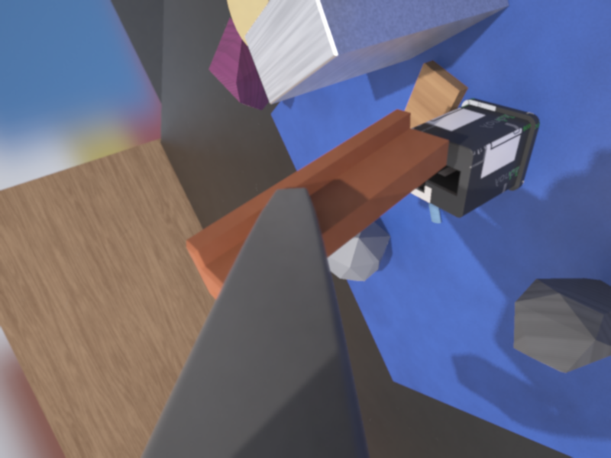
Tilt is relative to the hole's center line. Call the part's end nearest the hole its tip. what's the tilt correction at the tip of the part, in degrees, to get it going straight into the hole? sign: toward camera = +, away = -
+2°
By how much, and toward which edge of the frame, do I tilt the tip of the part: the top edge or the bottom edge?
8° toward the bottom edge
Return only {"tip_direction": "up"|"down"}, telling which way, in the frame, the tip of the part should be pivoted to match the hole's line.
{"tip_direction": "down"}
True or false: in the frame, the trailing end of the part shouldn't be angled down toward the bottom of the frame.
True
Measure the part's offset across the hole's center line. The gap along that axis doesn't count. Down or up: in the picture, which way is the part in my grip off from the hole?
up
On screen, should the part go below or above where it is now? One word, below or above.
below
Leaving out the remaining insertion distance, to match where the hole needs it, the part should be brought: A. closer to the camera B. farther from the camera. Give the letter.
B
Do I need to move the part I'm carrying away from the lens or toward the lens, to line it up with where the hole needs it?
I need to move it away from the lens.
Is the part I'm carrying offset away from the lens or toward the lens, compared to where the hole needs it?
It's offset toward the lens.
